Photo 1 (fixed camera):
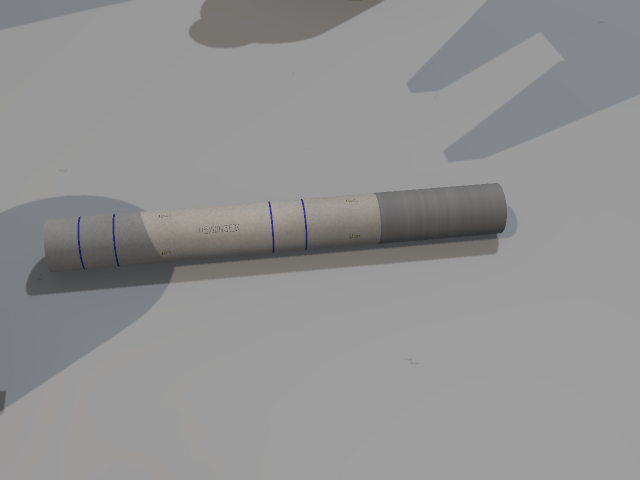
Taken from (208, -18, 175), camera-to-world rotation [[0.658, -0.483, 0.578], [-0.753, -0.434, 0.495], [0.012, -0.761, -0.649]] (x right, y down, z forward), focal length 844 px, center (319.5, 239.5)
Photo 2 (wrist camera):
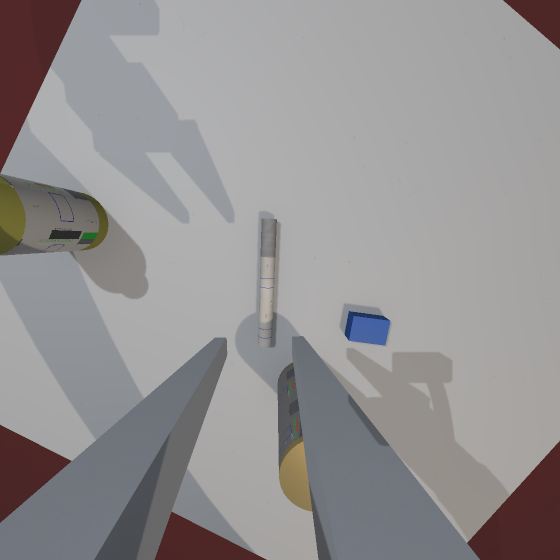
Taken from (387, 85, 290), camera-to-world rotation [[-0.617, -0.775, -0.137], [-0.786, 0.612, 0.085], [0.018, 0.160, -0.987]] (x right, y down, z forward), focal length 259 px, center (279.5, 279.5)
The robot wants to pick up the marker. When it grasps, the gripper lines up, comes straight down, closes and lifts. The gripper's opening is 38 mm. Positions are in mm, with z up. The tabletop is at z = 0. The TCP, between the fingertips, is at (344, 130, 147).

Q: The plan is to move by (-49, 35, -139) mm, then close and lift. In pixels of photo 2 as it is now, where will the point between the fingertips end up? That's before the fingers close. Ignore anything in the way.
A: (270, 345)

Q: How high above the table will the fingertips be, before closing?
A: 7 mm

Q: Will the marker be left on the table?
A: No

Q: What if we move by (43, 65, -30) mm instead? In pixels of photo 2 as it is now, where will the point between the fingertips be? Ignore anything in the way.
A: (150, 336)

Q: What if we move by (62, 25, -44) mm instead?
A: (182, 277)

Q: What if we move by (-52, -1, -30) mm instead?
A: (307, 380)

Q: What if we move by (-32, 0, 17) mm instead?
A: (295, 403)

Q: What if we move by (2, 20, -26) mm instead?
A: (237, 345)

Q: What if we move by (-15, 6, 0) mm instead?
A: (267, 369)

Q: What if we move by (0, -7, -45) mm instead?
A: (270, 315)
